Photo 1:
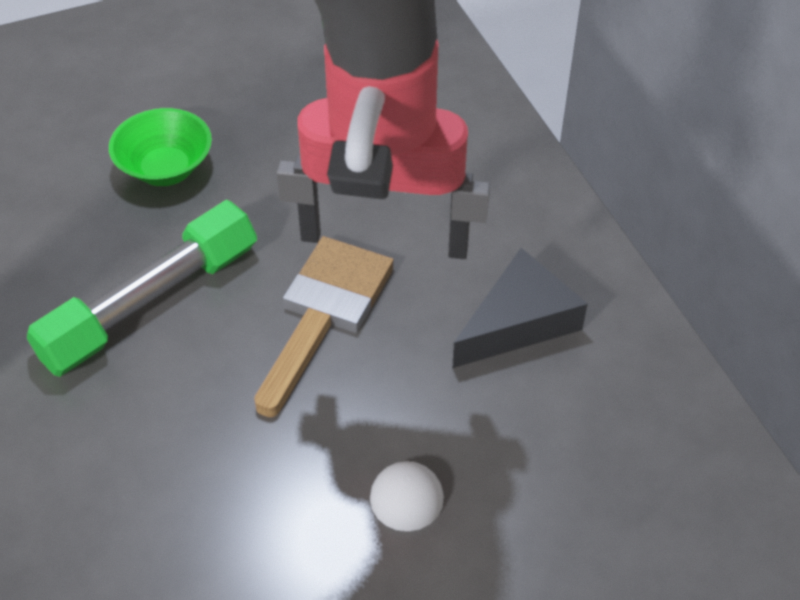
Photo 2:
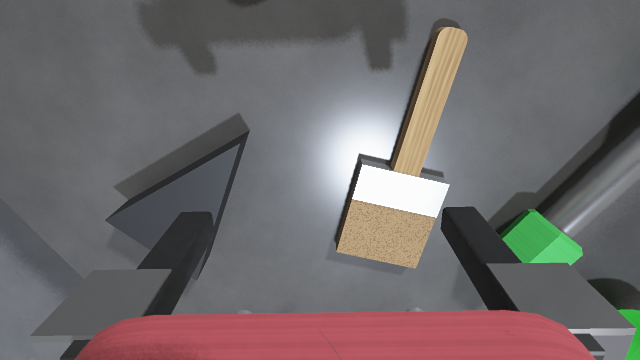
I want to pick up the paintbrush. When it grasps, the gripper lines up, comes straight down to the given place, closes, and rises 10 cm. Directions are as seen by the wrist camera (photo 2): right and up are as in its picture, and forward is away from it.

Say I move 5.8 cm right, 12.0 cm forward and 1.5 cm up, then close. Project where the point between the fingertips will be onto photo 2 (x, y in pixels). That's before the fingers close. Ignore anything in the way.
(404, 180)

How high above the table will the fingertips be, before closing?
0.4 cm

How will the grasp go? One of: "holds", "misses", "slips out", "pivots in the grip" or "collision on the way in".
holds

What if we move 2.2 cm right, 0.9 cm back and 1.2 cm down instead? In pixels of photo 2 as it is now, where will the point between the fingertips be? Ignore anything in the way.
(387, 254)

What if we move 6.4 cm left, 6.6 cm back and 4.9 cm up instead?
(34, 25)

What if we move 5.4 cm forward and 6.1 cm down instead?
(325, 324)
